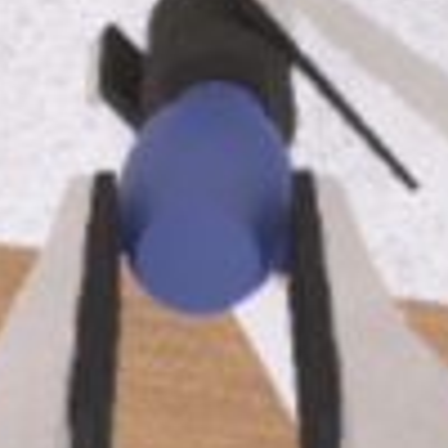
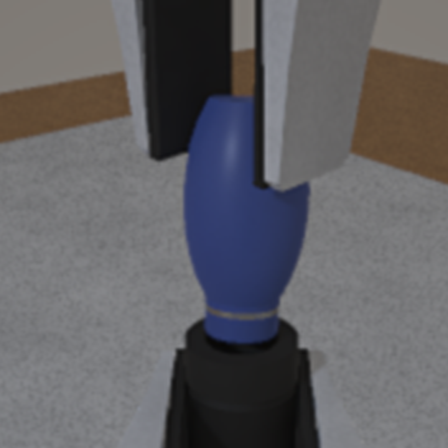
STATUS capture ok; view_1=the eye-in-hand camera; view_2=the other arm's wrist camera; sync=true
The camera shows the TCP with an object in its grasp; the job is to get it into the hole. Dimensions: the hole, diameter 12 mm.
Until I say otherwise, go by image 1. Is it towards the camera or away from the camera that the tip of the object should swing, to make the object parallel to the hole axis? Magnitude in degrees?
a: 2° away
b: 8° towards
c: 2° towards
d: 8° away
b
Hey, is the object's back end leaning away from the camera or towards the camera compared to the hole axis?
towards
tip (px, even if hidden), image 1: (217, 126)
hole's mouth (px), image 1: (218, 122)
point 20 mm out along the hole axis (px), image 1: (221, 215)
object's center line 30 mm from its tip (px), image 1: (200, 239)
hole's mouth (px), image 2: (241, 336)
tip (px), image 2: (241, 330)
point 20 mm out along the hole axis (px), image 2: (241, 216)
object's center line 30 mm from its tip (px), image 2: (248, 134)
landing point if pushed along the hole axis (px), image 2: (241, 336)
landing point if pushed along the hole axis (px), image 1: (217, 122)
